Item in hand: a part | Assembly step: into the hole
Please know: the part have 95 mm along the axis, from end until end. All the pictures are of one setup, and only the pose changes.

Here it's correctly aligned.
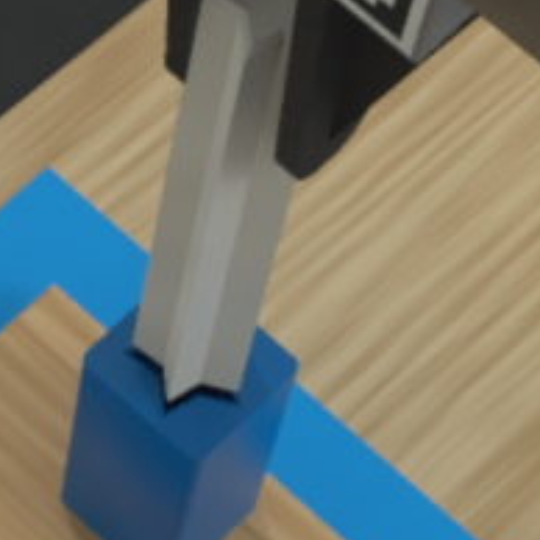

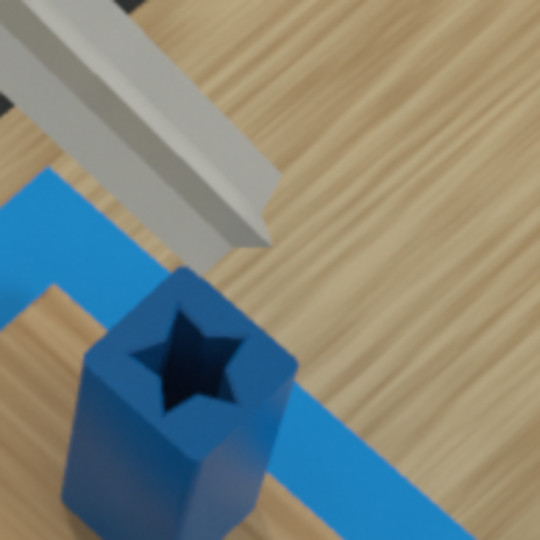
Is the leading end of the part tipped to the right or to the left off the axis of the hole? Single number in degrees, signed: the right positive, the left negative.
+33
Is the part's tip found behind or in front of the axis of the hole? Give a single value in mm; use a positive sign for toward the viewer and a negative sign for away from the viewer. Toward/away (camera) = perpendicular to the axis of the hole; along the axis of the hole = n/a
+6
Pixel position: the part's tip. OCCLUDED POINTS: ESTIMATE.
(230, 219)

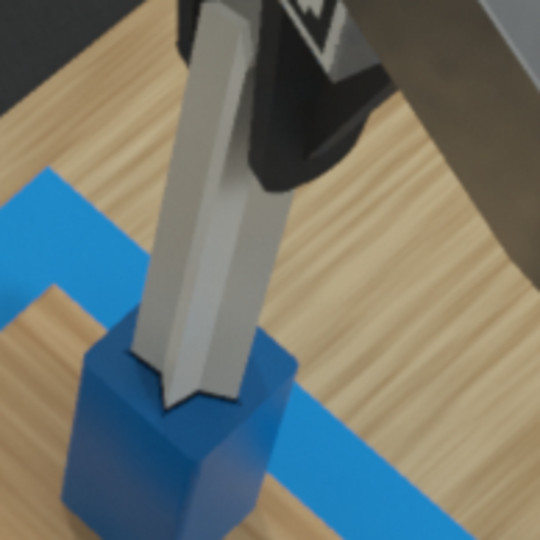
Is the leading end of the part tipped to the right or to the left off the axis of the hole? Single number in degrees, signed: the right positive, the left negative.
0
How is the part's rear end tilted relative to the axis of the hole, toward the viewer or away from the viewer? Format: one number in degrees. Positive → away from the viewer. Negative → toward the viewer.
0
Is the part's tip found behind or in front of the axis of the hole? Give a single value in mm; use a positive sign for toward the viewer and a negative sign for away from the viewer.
0
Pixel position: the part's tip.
(190, 361)

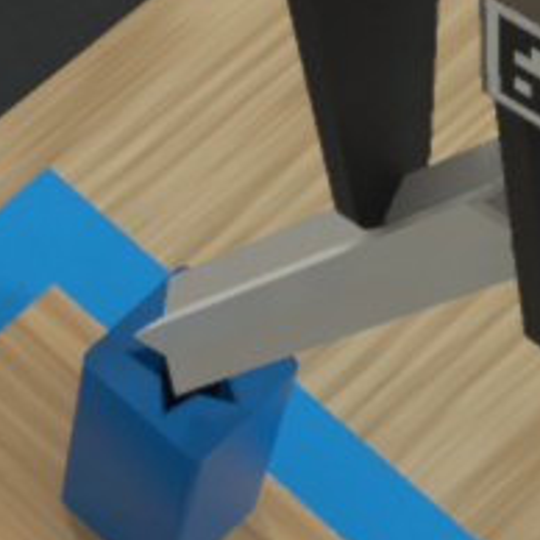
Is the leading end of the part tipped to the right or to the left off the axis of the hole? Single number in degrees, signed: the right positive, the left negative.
-21
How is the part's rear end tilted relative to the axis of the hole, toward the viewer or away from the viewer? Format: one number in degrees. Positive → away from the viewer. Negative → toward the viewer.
-11
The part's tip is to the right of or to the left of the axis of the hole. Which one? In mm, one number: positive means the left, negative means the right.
+1
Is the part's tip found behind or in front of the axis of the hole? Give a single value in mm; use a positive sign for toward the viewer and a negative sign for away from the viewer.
+3
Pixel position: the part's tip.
(187, 337)

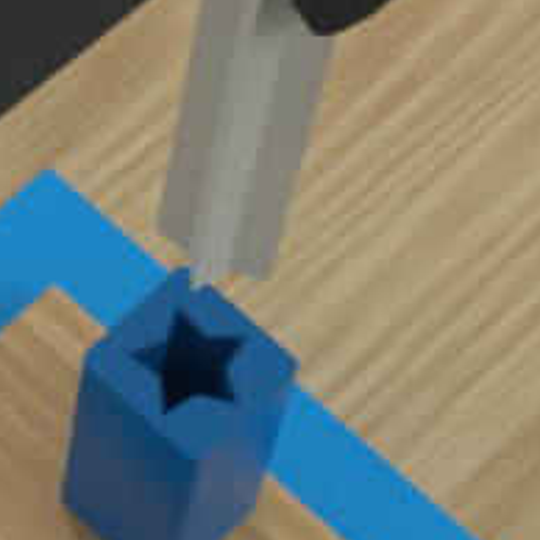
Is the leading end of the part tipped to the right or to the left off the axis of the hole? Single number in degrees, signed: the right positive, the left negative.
0
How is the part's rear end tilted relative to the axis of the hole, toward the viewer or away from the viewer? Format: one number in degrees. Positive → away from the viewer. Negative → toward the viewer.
0
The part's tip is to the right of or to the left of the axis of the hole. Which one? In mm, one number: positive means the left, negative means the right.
0
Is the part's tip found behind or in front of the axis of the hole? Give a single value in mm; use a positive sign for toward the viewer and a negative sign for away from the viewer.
0
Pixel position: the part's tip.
(219, 242)

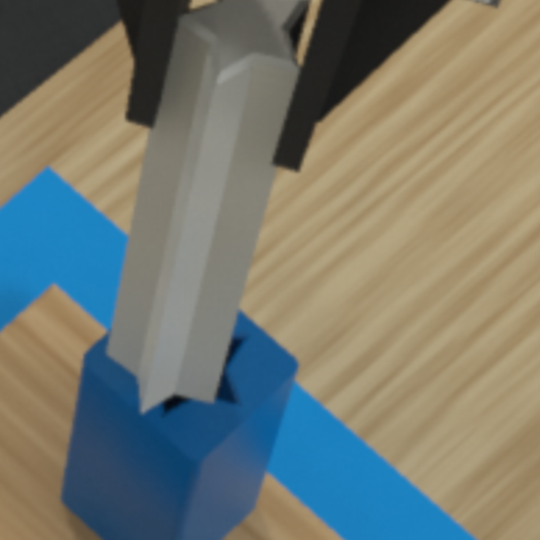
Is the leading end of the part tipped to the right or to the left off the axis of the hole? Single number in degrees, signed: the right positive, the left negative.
0
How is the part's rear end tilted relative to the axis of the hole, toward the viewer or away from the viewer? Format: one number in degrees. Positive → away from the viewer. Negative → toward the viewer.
-1
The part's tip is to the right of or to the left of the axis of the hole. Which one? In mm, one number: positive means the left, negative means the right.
+3
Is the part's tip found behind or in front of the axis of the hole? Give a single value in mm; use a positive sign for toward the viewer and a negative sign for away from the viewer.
+5
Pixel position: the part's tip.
(167, 365)

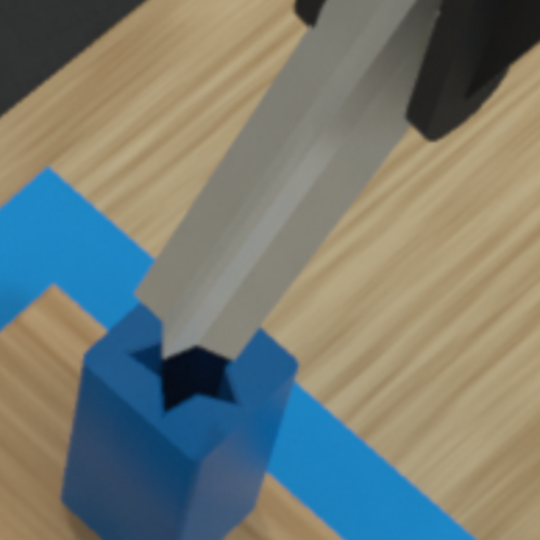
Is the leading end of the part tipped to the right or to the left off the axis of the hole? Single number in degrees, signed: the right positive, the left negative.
-11
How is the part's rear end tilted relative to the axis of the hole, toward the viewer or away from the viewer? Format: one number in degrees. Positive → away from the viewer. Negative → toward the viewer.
+3
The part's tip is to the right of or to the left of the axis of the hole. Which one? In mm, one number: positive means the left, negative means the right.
+1
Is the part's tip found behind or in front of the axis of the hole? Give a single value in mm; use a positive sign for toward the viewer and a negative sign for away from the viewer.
+3
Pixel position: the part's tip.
(191, 315)

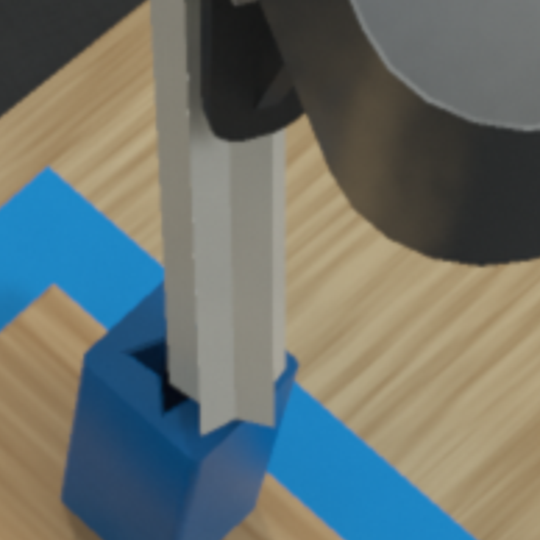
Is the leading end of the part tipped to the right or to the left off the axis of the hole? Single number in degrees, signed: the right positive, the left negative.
+9
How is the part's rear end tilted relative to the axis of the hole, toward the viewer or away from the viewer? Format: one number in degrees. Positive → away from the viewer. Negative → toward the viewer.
+8
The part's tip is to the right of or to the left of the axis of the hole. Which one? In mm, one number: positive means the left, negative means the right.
-7
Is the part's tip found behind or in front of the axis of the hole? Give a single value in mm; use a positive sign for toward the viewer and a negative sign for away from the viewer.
+4
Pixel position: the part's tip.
(230, 394)
